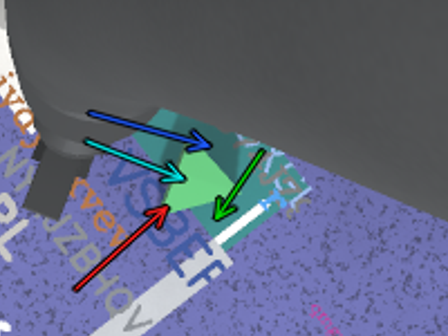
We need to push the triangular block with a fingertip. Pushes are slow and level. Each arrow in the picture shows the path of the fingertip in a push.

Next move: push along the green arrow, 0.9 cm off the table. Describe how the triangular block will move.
It slides, and turns clockwise by about 55° (seen from above).

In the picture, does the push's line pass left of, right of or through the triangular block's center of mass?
Right of it

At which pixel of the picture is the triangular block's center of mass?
[195, 182]

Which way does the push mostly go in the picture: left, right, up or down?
down

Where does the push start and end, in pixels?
From [262, 151] to [216, 218]
